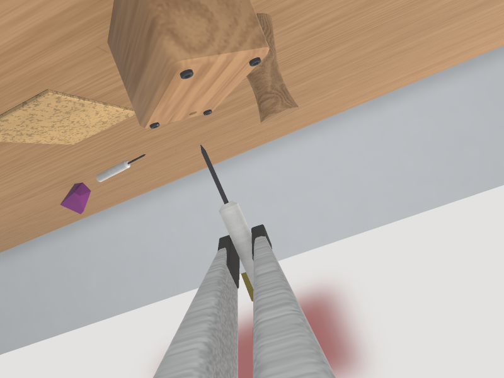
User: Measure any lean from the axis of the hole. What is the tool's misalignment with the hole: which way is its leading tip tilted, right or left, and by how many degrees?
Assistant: Left, 3 degrees
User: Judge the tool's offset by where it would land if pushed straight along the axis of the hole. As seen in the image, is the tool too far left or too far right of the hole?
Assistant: Too far left
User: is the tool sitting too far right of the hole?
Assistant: no
